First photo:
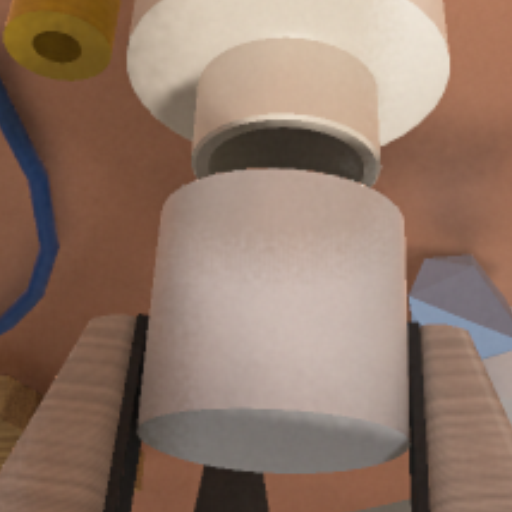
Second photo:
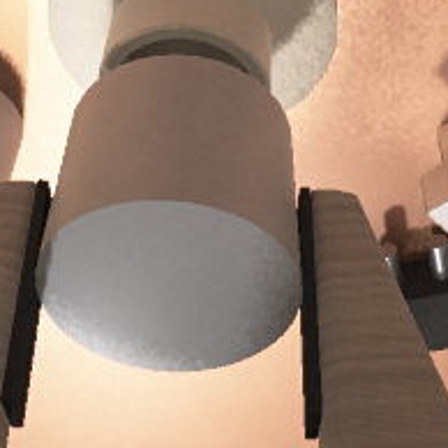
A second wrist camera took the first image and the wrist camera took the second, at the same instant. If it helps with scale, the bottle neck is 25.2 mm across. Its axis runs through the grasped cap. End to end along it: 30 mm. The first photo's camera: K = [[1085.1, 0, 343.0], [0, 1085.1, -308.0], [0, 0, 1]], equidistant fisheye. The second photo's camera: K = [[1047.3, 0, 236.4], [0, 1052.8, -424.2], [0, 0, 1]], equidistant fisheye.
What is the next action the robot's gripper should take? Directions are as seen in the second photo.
Tilt the grasped cap's back end 4° further from the camera, pivoting on its leading end. Shift the grasped cap 1.3 mm nearer to the camera. Then slide it straight on.
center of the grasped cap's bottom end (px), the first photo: [282, 224]
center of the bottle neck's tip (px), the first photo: [286, 170]
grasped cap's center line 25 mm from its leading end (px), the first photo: [274, 408]
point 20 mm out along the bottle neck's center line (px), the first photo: [283, 303]
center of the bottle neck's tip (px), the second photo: [183, 93]
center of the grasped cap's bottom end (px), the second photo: [180, 142]
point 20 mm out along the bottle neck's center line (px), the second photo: [172, 188]
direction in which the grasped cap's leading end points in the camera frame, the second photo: [0.00, -0.13, 0.99]
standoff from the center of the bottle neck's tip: 9.2 mm
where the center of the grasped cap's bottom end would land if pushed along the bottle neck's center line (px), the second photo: [185, 101]
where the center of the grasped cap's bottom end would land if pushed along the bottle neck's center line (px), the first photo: [283, 165]
